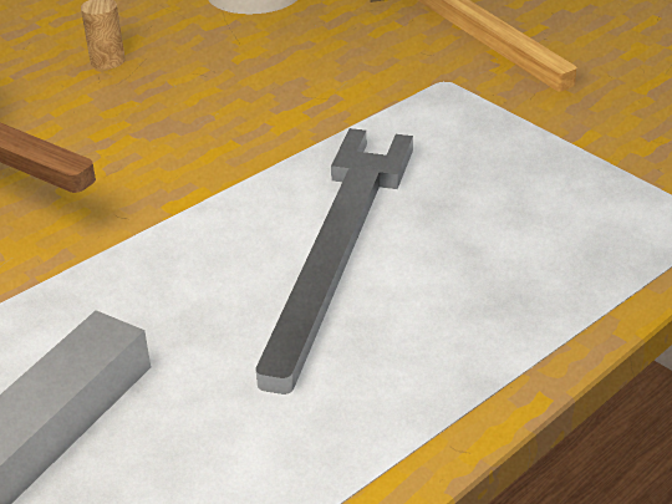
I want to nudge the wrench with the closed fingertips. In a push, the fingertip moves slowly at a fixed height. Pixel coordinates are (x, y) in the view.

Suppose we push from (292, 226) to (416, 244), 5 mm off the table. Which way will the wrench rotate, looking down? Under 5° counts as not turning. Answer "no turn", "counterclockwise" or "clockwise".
clockwise
